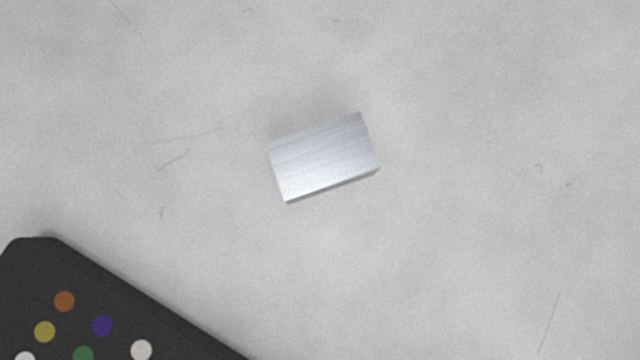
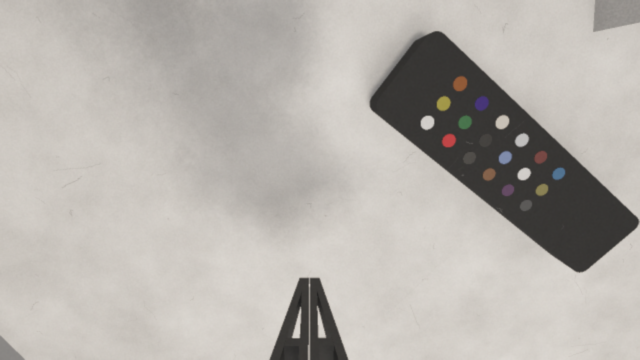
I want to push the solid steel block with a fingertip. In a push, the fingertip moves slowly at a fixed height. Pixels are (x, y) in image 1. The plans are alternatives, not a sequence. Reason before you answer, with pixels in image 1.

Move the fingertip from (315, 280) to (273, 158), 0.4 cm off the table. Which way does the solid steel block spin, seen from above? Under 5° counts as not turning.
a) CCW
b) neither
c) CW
Center of mass: (322, 160)
Looking along the push, its line passes 1.8 cm left of the center of mass.
Pushing on the left turns it clockwise.
Answer: c

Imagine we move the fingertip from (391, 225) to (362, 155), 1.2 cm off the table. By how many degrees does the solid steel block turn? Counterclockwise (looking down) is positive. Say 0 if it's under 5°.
Center of mass: (322, 160)
Looking along the push, its line passes 1.4 cm right of the center of mass.
Pushing on the right turns it counterclockwise.
Answer: 24

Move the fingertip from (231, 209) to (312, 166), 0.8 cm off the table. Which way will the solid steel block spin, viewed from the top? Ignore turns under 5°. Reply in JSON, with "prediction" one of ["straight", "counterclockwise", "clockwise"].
Center of mass: (322, 160)
The line of the push goes through the center of mass.
That leaves almost no lever to turn it.
Answer: {"prediction": "straight"}

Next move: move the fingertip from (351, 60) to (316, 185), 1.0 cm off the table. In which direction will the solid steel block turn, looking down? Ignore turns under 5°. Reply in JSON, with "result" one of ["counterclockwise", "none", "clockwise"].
Center of mass: (322, 160)
The line of the push goes through the center of mass.
The fingertip meets that side 35° from head-on, so it slides along it, and the force ends up left of the center of mass.
That turns it clockwise.
Answer: {"result": "clockwise"}

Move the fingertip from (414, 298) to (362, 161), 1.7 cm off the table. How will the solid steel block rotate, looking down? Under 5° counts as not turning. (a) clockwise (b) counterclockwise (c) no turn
Center of mass: (322, 160)
Looking along the push, its line passes 1.3 cm right of the center of mass.
Pushing on the right turns it counterclockwise.
Answer: b

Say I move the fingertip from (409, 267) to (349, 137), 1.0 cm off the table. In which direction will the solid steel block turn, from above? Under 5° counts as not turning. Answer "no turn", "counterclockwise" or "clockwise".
Center of mass: (322, 160)
Looking along the push, its line passes 1.3 cm right of the center of mass.
Pushing on the right turns it counterclockwise.
Answer: counterclockwise
